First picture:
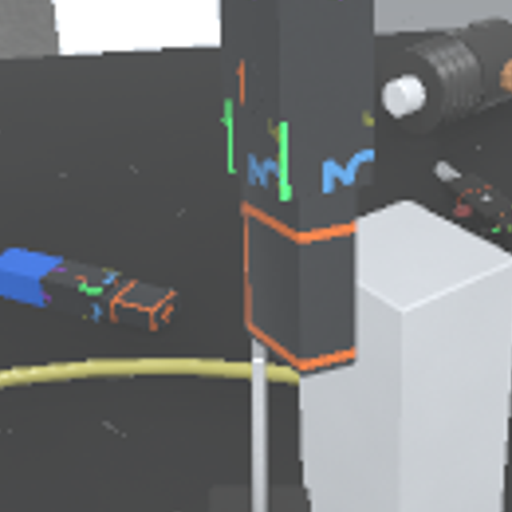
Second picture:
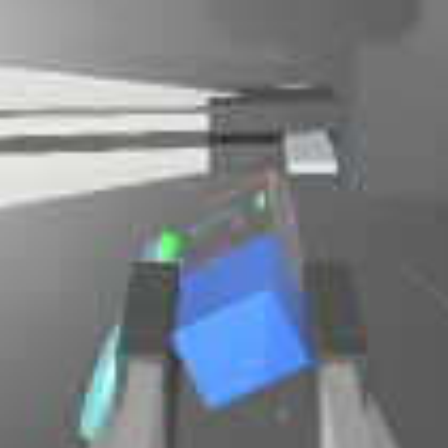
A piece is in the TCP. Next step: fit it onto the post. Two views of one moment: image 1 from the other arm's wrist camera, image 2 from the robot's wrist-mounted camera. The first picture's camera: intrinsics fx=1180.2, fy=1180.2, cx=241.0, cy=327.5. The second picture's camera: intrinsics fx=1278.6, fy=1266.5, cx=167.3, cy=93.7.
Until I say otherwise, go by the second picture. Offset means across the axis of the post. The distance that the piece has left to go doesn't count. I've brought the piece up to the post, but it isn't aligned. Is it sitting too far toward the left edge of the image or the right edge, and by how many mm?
The left edge, 12 mm

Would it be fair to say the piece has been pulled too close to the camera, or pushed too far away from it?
pushed

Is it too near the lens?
No

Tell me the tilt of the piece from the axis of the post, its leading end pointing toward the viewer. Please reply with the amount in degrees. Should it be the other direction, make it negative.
-1

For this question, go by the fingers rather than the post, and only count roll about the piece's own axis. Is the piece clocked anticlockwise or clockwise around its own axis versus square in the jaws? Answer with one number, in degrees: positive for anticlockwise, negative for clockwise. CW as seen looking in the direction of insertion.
27

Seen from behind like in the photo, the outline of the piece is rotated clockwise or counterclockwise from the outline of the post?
counterclockwise

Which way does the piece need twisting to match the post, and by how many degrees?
Clockwise, 27°
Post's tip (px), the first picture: (258, 346)
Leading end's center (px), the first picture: (299, 349)
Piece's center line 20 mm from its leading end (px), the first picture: (297, 193)
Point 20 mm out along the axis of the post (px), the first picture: (256, 201)
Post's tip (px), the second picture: (313, 169)
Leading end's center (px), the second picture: (250, 203)
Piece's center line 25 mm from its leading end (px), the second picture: (247, 244)
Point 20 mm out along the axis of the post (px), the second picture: (320, 199)
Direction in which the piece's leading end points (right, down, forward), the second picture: [0.08, -0.18, 0.98]
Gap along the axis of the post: 4 mm
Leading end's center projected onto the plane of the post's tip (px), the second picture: (249, 196)
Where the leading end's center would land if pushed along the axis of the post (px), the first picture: (299, 381)

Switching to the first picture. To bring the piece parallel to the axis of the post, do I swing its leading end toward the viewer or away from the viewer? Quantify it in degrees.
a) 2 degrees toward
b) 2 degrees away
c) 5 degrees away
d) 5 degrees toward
a

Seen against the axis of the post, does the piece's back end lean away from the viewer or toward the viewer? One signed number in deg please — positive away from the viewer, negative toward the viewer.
-2
